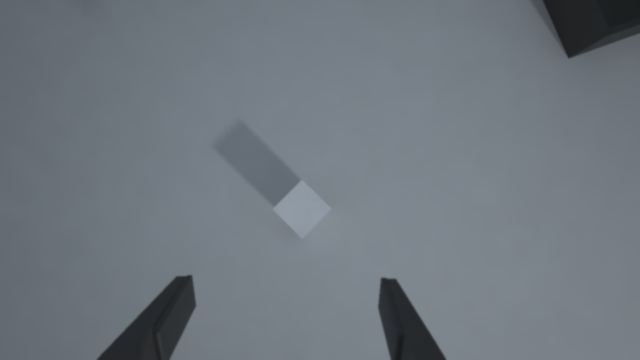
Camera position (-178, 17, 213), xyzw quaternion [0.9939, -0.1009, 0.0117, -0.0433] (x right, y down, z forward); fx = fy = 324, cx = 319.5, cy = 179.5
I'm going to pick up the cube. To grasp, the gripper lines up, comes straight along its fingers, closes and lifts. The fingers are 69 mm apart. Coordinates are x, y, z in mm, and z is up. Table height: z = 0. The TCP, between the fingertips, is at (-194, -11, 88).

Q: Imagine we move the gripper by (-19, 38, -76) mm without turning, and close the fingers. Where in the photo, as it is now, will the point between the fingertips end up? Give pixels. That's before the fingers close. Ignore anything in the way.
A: (255, 205)

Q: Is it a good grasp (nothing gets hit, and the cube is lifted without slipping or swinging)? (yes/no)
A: no
